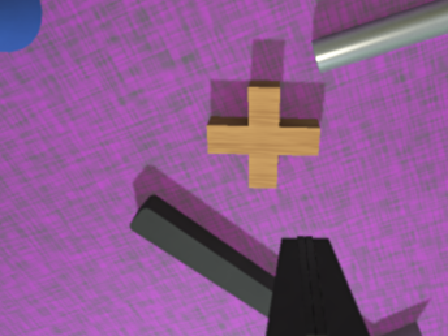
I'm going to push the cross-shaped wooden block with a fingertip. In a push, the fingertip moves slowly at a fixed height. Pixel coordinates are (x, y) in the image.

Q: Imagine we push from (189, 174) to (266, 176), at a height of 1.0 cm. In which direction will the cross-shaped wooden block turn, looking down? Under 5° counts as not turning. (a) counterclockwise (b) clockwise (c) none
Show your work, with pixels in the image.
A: In the image, it goes mostly right.
The center of mass is at (263, 135).
The push's line passes below the center of mass.
Pushing right, below the center of mass, turns it counterclockwise.
Answer: a
